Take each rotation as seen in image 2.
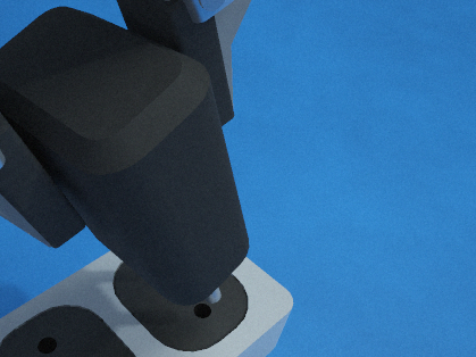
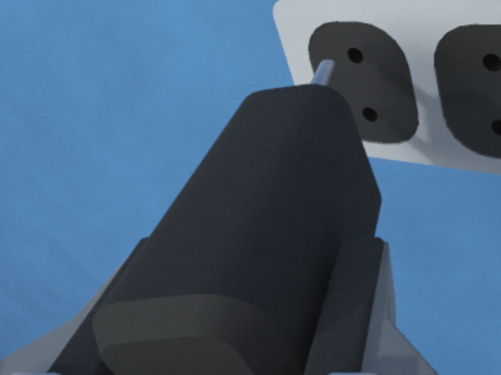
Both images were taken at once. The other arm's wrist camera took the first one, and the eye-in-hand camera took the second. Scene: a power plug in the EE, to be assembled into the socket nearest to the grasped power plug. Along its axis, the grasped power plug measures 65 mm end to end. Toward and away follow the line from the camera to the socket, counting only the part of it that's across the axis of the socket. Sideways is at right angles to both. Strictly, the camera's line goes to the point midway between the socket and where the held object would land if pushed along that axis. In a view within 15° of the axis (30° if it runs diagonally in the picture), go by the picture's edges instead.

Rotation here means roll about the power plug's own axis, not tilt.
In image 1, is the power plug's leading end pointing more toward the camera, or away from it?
Away

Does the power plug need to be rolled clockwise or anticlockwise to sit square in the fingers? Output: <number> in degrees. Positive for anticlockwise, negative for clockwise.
-9
